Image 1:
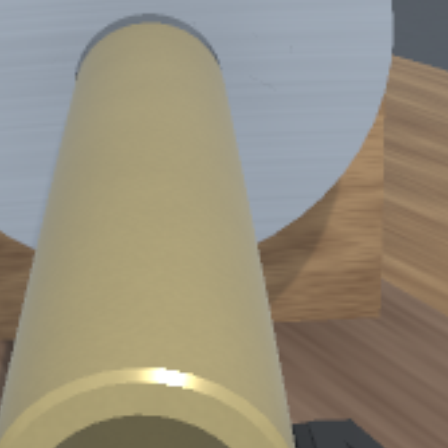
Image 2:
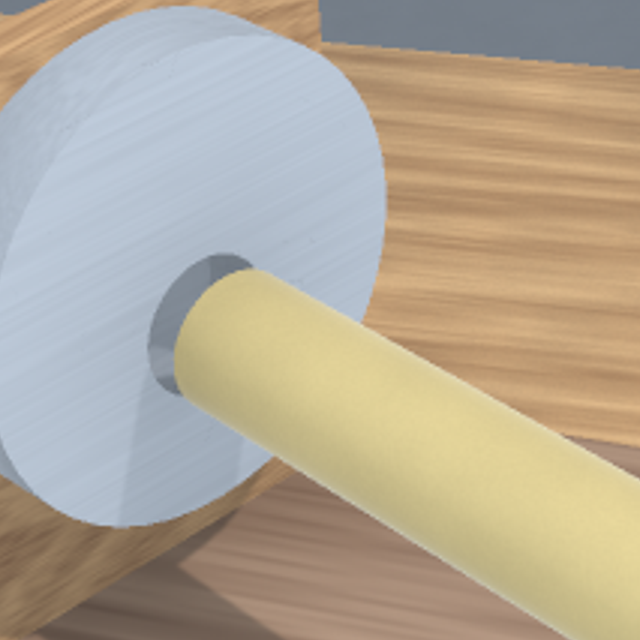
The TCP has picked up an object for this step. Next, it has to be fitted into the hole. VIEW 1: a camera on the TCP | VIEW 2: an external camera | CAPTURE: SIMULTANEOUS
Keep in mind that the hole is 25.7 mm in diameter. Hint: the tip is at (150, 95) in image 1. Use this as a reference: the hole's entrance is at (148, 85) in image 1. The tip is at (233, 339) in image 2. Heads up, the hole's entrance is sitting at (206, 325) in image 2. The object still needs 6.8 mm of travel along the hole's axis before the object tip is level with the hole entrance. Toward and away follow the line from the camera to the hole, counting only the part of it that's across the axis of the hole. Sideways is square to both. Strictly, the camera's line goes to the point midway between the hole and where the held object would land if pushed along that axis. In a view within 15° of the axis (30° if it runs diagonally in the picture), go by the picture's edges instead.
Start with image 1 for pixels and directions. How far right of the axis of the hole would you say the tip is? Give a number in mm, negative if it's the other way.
0.0

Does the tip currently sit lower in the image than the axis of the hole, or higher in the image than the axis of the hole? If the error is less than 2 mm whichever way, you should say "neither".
neither
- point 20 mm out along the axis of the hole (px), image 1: (152, 115)
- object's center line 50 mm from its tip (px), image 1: (148, 190)
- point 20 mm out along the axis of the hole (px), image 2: (287, 368)
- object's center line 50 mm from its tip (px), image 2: (438, 460)
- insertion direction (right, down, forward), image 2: [-0.71, -0.31, 0.63]
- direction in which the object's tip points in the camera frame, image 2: [-0.69, -0.33, 0.65]
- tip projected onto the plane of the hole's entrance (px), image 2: (206, 325)
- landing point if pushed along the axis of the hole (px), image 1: (148, 85)

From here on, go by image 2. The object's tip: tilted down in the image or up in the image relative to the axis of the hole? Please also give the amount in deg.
up, 1.5°

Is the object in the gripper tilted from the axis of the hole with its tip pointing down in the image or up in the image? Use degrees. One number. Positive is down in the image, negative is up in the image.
-1.5
